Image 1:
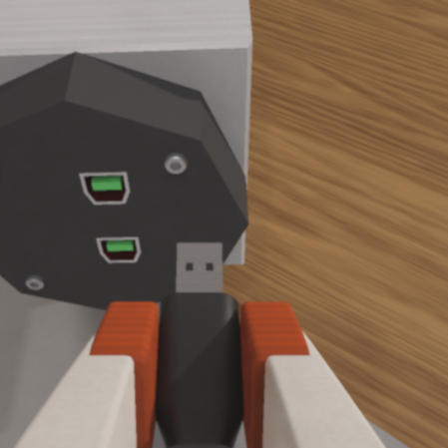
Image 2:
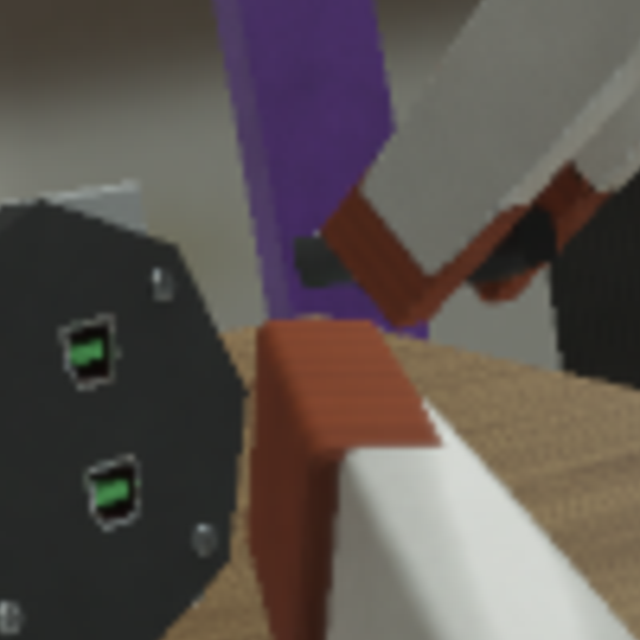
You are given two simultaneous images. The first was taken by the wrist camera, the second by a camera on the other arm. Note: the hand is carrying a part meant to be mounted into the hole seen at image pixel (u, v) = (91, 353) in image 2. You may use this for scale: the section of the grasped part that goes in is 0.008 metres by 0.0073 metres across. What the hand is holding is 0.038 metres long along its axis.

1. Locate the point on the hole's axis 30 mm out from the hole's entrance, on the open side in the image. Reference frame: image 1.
[92, 297]
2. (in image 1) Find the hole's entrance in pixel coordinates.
[106, 188]
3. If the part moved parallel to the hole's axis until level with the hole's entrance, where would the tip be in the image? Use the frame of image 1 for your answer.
[199, 157]
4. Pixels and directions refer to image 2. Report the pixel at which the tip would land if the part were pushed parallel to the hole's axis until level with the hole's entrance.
[180, 275]
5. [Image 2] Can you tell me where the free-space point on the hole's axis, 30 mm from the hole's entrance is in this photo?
[241, 343]
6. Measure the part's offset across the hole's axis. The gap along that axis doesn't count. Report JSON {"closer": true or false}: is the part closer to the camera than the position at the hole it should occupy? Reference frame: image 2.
{"closer": false}
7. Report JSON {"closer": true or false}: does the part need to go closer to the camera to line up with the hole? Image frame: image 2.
{"closer": true}
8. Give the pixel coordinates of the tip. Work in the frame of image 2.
[311, 261]
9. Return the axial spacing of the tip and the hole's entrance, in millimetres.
27 mm
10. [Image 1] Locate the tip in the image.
[199, 254]
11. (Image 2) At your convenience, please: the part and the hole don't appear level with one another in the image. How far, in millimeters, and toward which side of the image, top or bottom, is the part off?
Toward the top, 11 mm
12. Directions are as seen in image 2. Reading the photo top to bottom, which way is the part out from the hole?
Toward the top
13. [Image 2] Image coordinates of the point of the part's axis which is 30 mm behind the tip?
[485, 242]
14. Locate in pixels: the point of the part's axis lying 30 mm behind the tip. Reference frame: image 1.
[199, 403]
